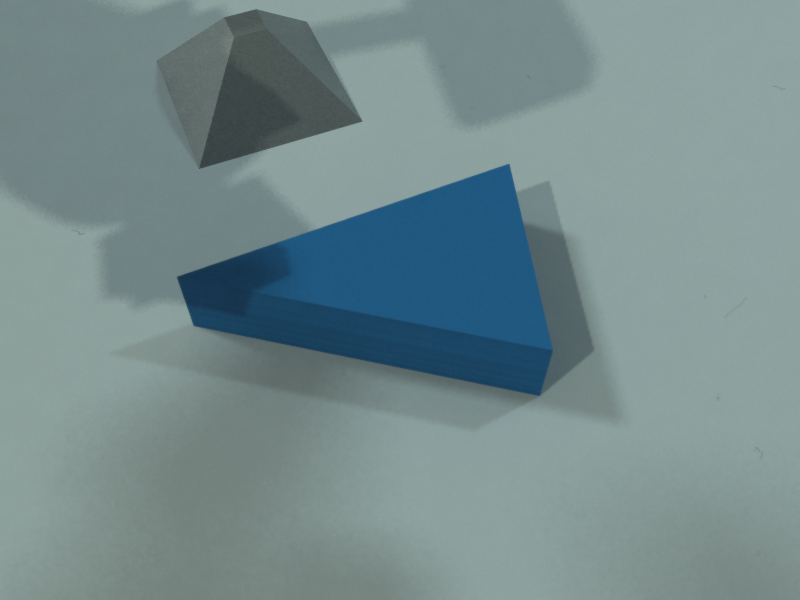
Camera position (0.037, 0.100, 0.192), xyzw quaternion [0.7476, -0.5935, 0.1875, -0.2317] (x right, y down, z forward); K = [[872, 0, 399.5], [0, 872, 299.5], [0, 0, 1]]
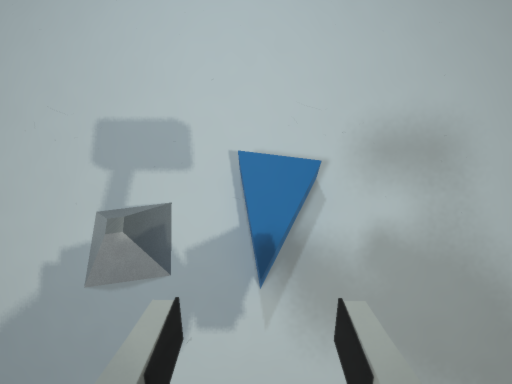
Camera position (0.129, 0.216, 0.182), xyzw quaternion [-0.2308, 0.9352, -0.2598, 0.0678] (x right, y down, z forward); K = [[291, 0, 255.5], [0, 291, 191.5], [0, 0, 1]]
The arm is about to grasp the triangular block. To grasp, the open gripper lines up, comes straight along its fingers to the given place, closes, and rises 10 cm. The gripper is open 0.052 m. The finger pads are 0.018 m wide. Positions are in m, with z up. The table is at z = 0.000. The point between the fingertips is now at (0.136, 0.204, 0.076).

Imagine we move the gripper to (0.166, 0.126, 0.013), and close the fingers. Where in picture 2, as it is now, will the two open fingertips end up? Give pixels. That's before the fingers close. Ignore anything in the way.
(232, 197) and (310, 198)

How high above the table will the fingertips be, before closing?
0.013 m

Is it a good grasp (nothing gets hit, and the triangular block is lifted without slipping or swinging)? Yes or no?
Yes

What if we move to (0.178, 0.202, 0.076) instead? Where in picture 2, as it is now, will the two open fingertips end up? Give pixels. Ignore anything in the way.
(91, 257) and (229, 257)

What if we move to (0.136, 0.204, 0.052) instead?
(194, 326) and (322, 327)

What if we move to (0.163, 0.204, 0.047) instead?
(144, 296) and (261, 296)

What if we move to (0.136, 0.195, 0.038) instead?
(210, 312) and (323, 313)
